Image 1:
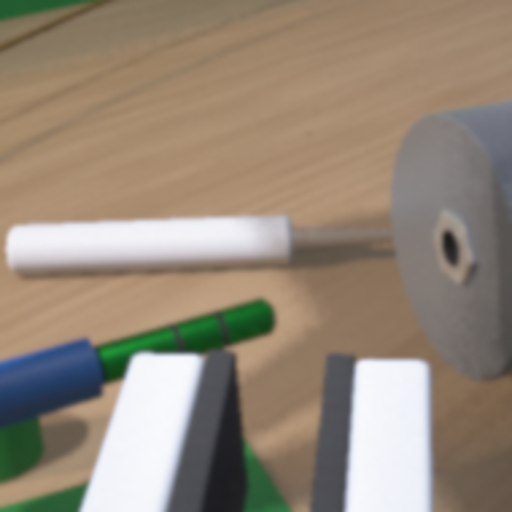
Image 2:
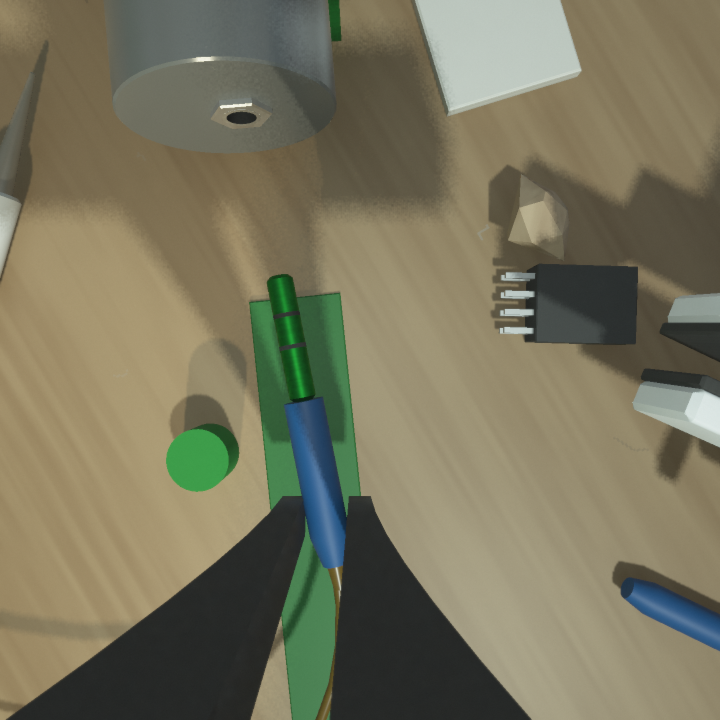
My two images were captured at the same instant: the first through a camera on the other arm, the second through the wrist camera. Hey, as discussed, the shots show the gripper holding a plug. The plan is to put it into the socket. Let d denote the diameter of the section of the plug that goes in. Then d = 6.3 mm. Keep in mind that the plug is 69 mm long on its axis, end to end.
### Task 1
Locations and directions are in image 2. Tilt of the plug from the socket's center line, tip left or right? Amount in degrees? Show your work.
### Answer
Tip at (278, 276)
50 mm back along its center line: (319, 483)
If it were straight, that would be at (296, 487)
The difference has a component of 23.0 px right
At about 4.25 px/mm, that's 23.0 / 4.25 = 5.4 mm
Its back end leans asin(5.4 / 50) = 6° that way, so its tip points left
=> left, 6°
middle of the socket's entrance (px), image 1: (450, 248)
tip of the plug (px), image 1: (270, 314)
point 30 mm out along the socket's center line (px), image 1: (298, 281)
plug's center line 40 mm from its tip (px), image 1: (27, 387)
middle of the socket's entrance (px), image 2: (241, 117)
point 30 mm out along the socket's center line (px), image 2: (252, 246)
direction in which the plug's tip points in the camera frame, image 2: [-0.19, -0.98, -0.01]
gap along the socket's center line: 37.0 mm
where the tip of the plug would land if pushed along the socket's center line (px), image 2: (265, 119)
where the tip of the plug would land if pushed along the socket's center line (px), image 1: (464, 269)
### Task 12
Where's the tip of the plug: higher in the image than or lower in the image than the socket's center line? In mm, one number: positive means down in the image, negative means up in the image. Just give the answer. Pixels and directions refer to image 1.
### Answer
4.4
